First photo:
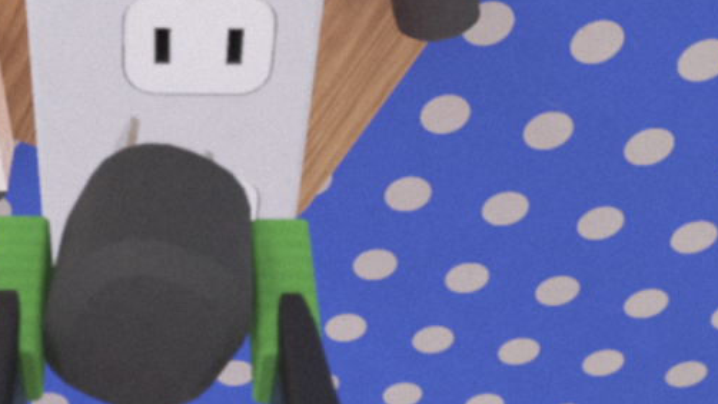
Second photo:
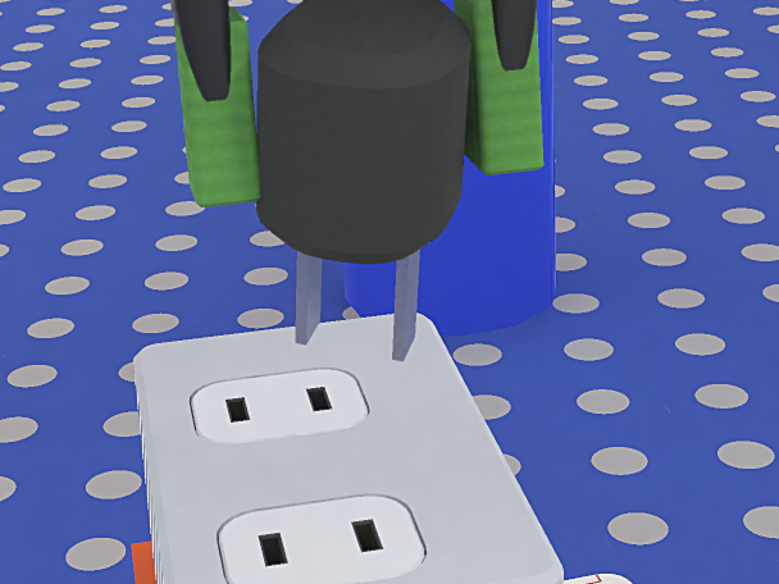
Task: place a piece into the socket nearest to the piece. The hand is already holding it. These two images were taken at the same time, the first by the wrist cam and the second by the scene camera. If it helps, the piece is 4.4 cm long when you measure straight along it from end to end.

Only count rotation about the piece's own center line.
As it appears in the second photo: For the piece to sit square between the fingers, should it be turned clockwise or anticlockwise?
Anticlockwise
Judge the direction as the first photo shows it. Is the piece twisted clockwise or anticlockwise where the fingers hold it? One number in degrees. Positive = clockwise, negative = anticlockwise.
26
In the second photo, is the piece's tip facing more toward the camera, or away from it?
Away
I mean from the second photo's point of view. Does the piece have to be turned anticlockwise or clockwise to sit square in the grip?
Anticlockwise
